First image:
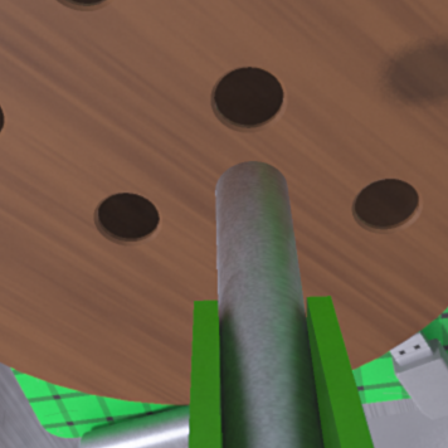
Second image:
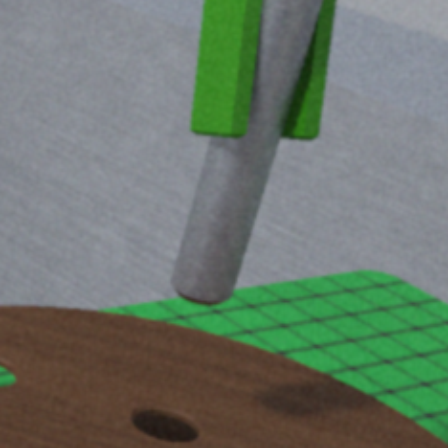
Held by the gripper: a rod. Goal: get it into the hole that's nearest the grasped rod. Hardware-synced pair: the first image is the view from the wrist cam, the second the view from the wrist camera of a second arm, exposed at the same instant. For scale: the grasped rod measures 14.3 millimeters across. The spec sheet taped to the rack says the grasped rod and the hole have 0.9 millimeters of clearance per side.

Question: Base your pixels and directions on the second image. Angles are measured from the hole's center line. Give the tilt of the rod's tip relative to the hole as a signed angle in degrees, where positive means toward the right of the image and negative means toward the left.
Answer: -1.7°
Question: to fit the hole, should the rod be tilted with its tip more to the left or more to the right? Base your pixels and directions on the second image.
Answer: right
